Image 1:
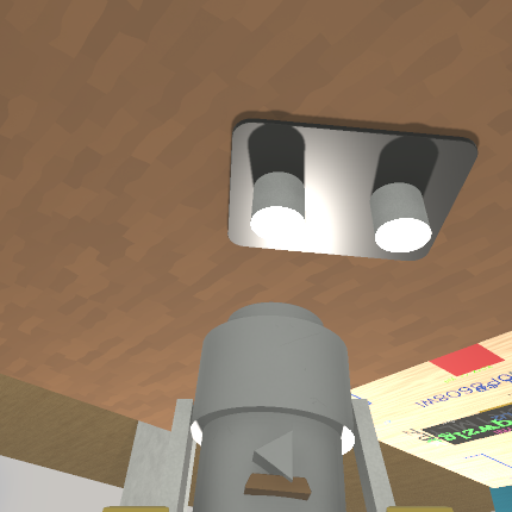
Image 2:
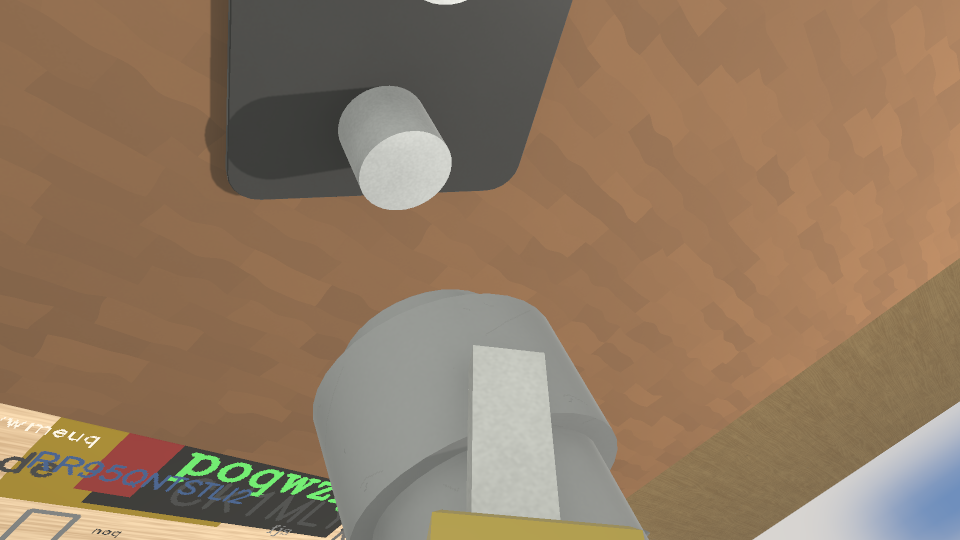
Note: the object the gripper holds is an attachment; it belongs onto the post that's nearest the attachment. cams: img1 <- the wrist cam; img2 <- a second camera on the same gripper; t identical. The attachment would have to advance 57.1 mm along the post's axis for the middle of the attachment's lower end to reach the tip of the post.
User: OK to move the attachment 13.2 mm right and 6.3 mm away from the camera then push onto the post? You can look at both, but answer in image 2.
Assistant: Yes. It's already straight, so go ahead.
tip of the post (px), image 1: [277, 224]
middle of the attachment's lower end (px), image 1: [275, 327]
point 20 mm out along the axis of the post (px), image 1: [276, 262]
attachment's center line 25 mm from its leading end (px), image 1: [272, 404]
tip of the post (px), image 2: [406, 172]
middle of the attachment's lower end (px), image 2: [423, 349]
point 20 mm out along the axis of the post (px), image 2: [432, 222]
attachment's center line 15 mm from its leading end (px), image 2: [449, 410]
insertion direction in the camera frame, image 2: [-0.37, -0.67, 0.64]
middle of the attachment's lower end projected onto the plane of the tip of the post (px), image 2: [349, 176]
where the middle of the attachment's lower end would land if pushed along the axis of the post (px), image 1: [279, 202]
